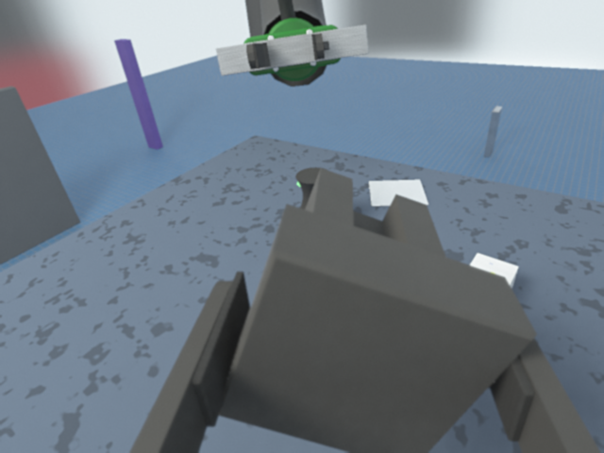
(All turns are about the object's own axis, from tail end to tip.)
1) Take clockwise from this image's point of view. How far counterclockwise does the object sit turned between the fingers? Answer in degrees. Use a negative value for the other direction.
-22
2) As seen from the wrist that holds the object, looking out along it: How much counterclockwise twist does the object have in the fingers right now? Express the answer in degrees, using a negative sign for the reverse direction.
-22
